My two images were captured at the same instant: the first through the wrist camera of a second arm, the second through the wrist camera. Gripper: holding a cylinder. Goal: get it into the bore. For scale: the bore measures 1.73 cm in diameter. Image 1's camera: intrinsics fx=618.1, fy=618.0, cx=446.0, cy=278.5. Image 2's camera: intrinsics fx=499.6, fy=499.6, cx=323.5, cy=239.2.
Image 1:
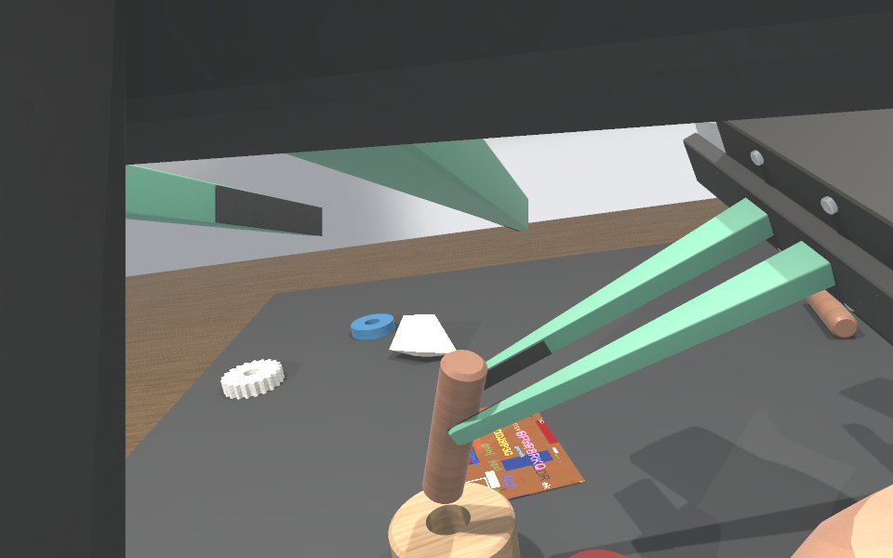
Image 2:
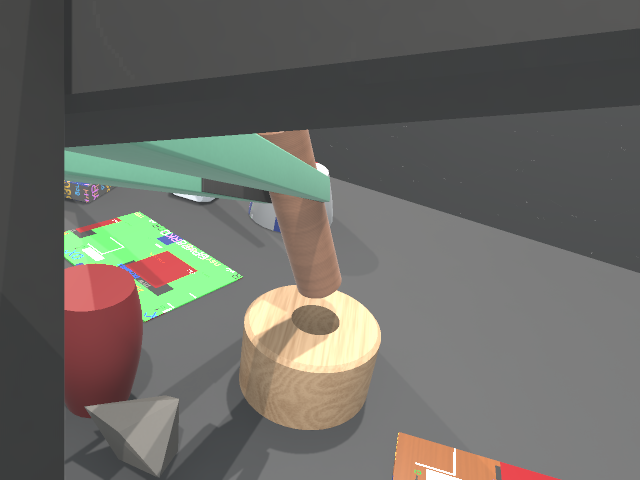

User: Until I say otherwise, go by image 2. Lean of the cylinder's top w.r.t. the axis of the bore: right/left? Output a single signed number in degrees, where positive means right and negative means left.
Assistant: -18.6
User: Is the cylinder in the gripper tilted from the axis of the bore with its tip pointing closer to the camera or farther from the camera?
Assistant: farther
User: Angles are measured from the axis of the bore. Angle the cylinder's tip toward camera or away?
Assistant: toward
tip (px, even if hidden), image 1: (442, 489)
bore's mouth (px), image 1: (448, 519)
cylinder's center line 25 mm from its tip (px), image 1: (450, 442)
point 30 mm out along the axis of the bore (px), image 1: (436, 451)
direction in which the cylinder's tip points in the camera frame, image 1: [-0.12, 0.84, 0.52]
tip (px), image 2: (320, 286)
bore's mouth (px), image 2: (315, 319)
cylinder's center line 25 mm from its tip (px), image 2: (304, 227)
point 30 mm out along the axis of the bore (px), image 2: (328, 246)
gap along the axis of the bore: 13.8 mm
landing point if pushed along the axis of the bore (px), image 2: (314, 318)
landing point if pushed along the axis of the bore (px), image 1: (447, 520)
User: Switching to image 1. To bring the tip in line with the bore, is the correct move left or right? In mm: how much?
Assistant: 0.2 mm right
